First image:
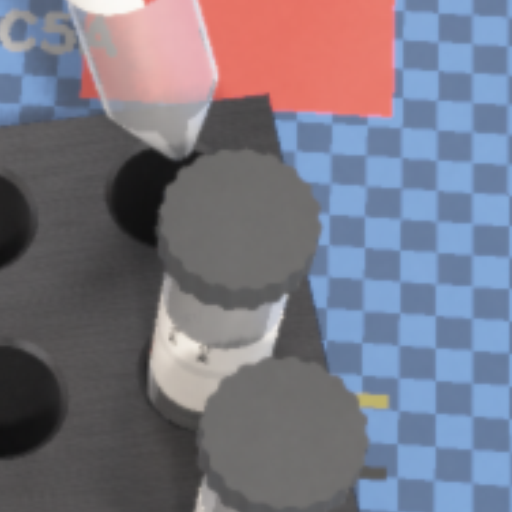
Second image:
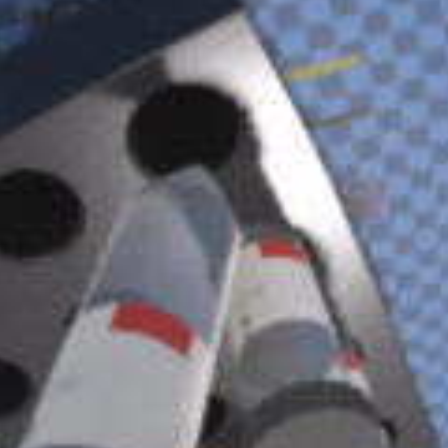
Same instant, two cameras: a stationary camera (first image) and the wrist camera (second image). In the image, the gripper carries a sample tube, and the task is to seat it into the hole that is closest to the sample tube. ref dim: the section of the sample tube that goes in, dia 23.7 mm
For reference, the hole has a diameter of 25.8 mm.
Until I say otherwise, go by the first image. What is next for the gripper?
Tilt the sample tube's rear end 16° to the right and 4° nearer to the camera, pivoting on its tip. Then slide it straight in.
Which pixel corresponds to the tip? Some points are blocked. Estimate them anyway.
(178, 147)
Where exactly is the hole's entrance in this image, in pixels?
(171, 192)
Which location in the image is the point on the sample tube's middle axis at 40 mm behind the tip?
(140, 25)
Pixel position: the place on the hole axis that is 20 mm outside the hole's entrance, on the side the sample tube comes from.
(179, 144)
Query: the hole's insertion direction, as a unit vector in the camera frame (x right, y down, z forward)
[0.05, 0.38, 0.92]
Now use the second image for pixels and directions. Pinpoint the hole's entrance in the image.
(186, 137)
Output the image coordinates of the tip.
(196, 177)
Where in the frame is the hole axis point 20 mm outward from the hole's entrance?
(198, 182)
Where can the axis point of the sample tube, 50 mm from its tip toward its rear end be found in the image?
(148, 328)
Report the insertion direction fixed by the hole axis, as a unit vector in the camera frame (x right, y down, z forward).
[-0.05, -0.70, 0.71]
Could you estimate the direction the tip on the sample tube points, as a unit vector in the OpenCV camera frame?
[0.24, -0.68, 0.70]
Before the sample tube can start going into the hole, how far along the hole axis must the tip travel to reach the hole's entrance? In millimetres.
18.4 mm
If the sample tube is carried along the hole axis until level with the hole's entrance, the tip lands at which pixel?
(186, 136)
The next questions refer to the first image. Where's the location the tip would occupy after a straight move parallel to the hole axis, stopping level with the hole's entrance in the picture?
(171, 192)
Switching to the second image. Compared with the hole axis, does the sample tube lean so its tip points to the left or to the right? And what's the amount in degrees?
Right, 16°
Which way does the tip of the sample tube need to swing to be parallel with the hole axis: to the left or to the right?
Left
